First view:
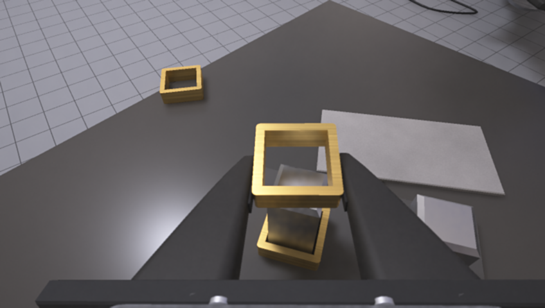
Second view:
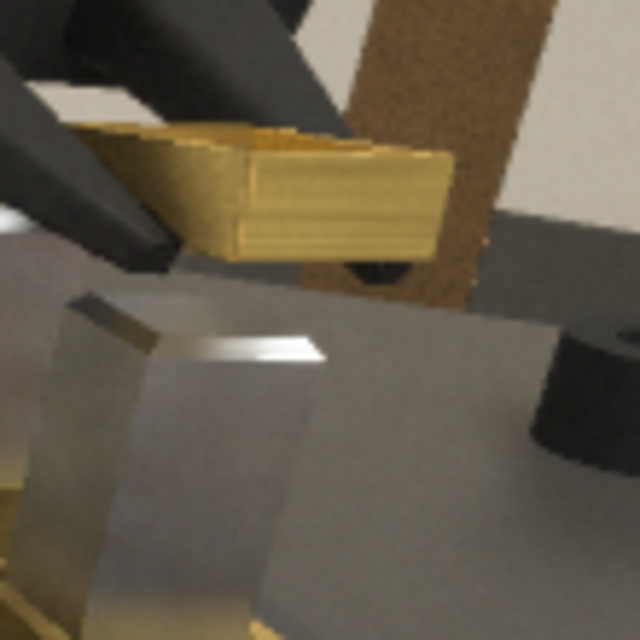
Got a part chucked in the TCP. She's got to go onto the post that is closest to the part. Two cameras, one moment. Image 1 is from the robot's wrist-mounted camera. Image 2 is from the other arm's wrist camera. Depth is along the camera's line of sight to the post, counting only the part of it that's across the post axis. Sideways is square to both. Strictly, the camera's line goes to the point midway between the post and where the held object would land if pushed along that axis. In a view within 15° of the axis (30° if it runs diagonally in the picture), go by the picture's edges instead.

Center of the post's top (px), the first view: [299, 186]
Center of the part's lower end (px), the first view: [295, 171]
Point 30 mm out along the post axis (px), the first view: [305, 138]
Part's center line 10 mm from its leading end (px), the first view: [296, 158]
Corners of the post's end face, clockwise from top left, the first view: [284, 165], [324, 174], [316, 210], [272, 199]
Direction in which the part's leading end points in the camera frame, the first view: [0.03, 0.55, 0.84]
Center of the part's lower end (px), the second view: [234, 240]
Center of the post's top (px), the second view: [195, 314]
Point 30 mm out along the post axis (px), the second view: [262, 47]
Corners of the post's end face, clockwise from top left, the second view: [90, 292], [227, 296], [304, 338], [161, 334]
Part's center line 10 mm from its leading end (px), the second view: [252, 150]
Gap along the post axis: 8.8 mm
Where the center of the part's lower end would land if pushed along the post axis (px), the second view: [214, 316]
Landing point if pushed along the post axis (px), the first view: [294, 184]
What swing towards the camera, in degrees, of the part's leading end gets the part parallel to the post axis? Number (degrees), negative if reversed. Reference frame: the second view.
-5
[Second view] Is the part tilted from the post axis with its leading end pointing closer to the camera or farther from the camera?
Closer
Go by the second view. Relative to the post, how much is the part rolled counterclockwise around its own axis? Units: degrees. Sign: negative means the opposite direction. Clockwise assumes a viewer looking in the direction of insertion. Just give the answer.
+15
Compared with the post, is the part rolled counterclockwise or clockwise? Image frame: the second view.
Counterclockwise
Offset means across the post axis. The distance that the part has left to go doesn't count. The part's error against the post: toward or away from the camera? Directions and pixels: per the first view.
Away
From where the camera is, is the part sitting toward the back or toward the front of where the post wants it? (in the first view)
back
